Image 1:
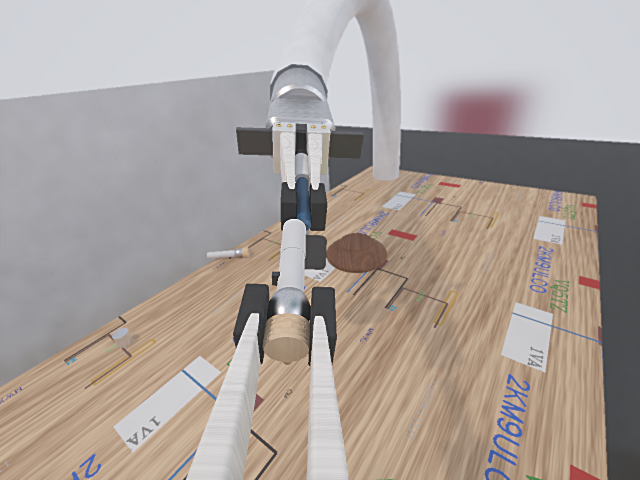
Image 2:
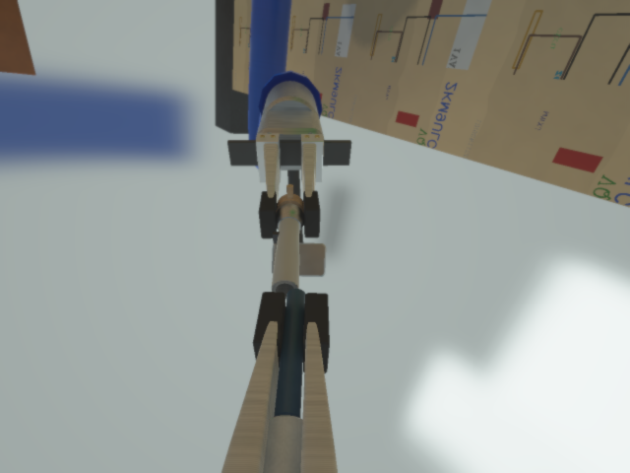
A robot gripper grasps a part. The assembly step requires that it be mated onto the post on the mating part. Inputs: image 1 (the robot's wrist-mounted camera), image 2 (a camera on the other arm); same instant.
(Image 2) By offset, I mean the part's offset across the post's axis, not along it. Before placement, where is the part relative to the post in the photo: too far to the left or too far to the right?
It's too far to the left.
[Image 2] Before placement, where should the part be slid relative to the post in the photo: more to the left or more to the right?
It should be slid more to the right.
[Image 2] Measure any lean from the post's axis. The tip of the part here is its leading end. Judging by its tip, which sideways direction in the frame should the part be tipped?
Left
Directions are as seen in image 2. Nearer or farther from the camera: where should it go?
nearer
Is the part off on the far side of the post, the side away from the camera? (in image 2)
Yes
